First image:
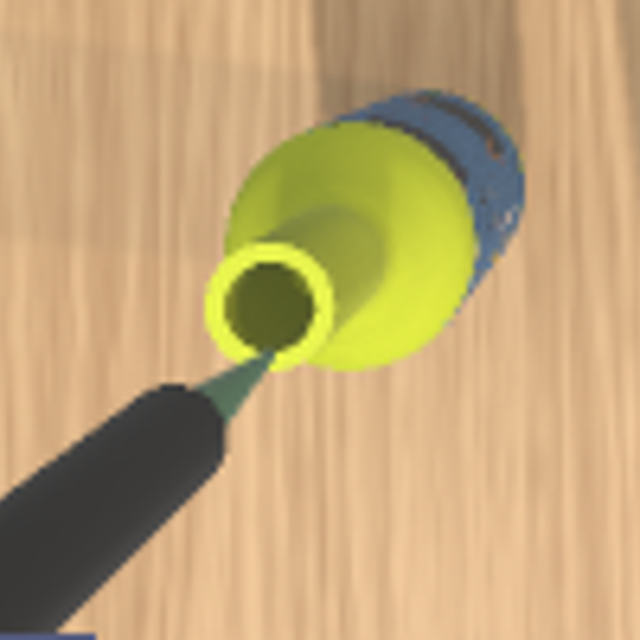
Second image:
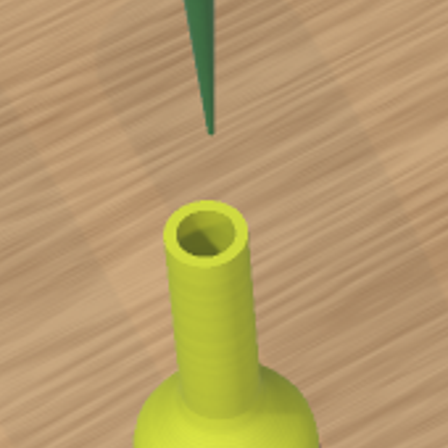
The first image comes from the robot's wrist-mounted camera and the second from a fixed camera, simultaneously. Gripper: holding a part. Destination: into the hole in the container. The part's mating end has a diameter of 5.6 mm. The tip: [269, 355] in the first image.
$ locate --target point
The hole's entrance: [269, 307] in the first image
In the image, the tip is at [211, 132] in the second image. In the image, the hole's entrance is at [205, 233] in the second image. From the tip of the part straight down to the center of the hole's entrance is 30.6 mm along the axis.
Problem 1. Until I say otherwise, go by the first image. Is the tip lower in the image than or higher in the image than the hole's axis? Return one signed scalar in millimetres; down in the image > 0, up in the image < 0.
0.3
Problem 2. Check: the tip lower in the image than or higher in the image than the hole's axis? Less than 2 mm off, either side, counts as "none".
none
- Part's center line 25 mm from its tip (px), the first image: [215, 402]
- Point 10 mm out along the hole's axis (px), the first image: [251, 320]
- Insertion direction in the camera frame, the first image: [-0.02, -0.04, 1.00]
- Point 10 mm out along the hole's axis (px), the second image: [202, 193]
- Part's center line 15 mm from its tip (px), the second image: [205, 68]
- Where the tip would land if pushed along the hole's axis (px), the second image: [222, 257]
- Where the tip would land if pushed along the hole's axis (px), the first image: [322, 310]
